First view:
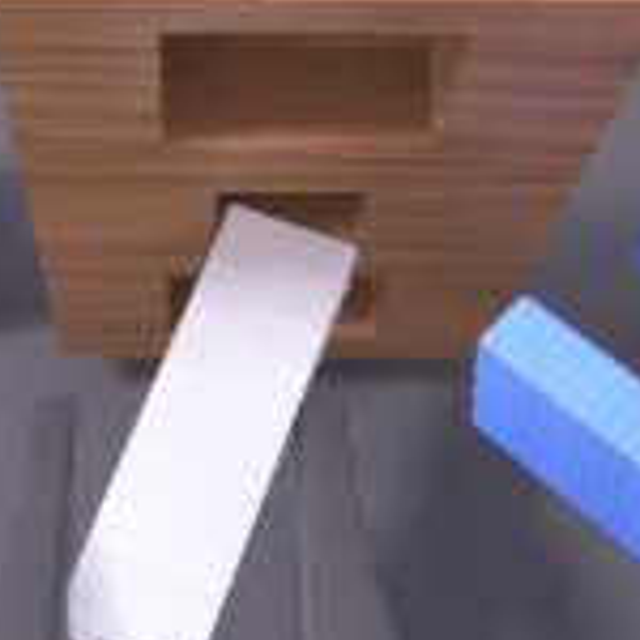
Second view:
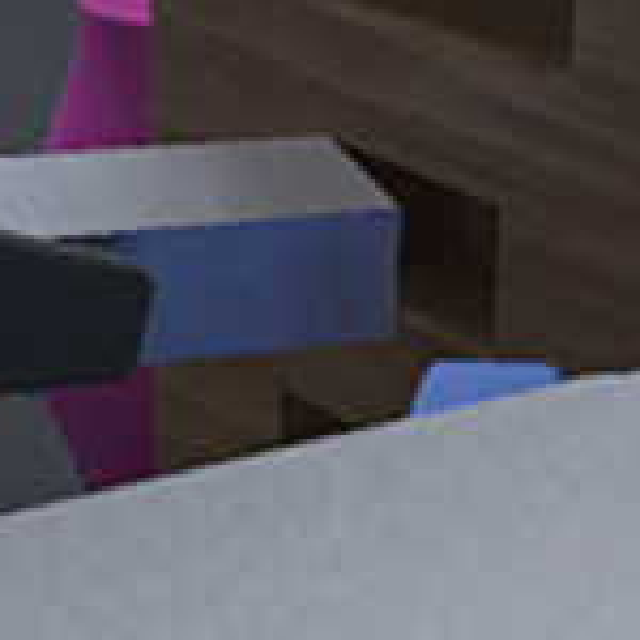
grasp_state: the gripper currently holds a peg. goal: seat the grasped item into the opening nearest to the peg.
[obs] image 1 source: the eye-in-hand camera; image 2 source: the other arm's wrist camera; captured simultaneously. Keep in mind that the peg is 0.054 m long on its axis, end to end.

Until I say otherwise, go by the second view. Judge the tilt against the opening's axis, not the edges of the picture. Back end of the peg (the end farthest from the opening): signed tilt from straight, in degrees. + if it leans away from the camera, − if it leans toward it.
19°
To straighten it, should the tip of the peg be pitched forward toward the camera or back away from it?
The tip should be pitched back away from the camera.
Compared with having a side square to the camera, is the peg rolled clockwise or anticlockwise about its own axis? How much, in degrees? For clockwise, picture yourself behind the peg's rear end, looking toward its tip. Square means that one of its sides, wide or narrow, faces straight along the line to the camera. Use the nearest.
Clockwise, 21°
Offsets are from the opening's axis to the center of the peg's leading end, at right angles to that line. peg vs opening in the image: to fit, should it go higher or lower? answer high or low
low
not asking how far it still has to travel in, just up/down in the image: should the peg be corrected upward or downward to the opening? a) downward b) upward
a
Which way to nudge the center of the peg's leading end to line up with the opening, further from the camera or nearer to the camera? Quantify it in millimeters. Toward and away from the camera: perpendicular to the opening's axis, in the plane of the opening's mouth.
Further, 1.2 mm
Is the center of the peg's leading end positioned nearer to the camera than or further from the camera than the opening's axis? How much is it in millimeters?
Nearer, 1.2 mm
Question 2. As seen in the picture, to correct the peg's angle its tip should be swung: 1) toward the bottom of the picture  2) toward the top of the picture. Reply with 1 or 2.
2
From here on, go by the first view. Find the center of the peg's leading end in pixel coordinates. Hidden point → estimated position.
(291, 245)
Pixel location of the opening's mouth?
(287, 216)
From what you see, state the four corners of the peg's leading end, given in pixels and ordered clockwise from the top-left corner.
(231, 204), (358, 247), (348, 284), (229, 242)
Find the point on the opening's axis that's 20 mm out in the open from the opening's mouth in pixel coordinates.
(291, 363)
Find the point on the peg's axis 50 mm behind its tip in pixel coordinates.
(138, 622)
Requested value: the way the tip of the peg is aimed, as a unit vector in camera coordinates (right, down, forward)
[0.36, -0.88, 0.32]
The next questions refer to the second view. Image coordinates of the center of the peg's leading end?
(359, 234)
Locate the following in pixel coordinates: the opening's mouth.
(412, 248)
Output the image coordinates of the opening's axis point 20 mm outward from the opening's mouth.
(190, 308)
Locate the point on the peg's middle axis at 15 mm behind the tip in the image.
(153, 252)
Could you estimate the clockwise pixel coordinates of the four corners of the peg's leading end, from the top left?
(326, 135), (398, 207), (394, 337), (323, 258)
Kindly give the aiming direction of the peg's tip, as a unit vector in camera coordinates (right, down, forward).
[0.90, -0.11, 0.42]
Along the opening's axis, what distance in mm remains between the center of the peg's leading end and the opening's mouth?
5.3 mm
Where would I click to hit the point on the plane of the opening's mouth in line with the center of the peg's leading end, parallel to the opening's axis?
(415, 219)
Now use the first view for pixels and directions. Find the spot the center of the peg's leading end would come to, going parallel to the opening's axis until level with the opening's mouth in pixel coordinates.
(290, 207)
